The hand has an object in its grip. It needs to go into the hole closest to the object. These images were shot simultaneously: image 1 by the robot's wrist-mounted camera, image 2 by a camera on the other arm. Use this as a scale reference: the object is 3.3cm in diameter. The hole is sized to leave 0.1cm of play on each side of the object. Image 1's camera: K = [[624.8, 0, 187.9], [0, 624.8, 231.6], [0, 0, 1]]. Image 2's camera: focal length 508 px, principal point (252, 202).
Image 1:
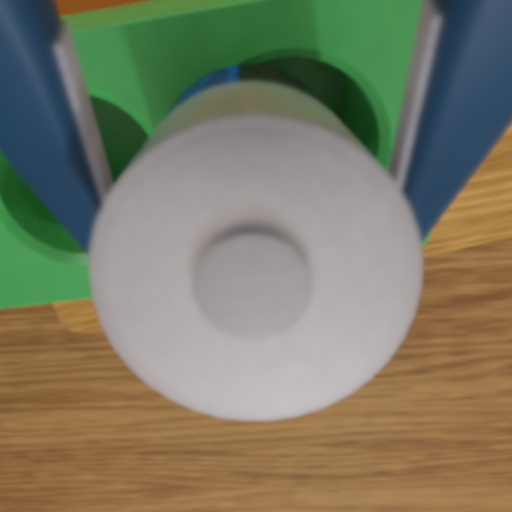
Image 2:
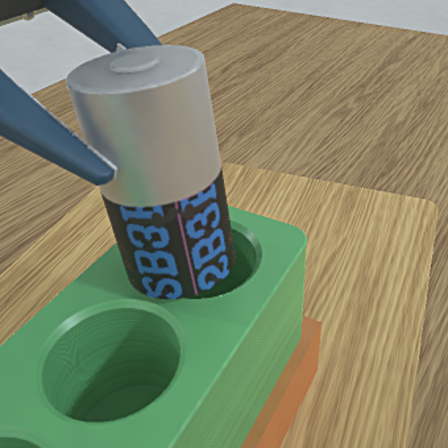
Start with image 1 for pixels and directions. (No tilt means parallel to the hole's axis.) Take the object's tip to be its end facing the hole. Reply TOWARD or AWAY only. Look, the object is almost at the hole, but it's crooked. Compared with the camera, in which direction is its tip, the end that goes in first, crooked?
AWAY
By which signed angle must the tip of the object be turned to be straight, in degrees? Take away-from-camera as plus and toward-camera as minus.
-6°
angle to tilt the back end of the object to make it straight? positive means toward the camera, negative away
-6°
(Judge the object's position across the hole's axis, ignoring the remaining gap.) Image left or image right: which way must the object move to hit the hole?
Image right
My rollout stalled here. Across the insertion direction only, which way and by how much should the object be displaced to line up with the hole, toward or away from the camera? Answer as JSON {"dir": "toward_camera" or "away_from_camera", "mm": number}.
{"dir": "away_from_camera", "mm": 2.0}
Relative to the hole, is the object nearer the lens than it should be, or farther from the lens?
Nearer
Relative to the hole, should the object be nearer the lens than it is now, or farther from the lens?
Farther
